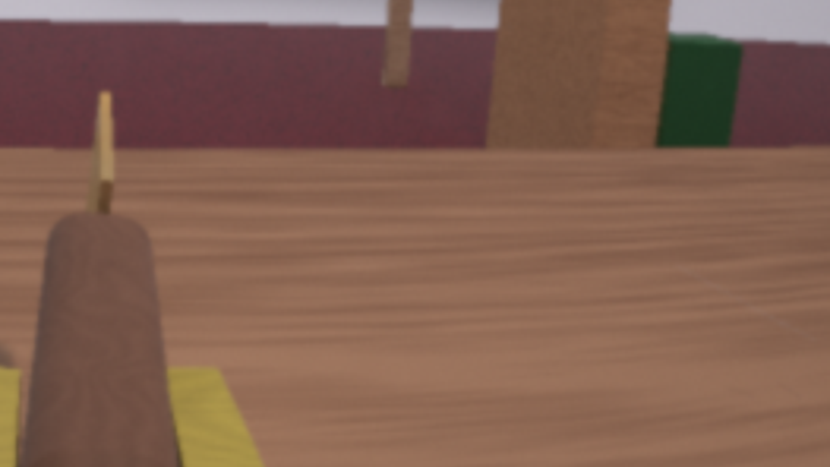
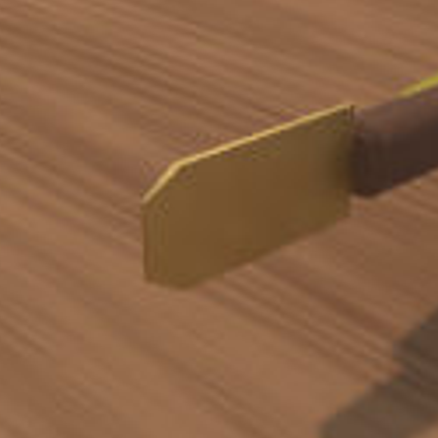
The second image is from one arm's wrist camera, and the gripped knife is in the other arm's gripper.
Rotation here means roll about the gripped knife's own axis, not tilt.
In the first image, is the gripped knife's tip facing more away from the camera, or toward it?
away

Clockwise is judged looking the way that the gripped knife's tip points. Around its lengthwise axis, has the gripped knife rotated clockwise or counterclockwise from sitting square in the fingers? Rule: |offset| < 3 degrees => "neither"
clockwise
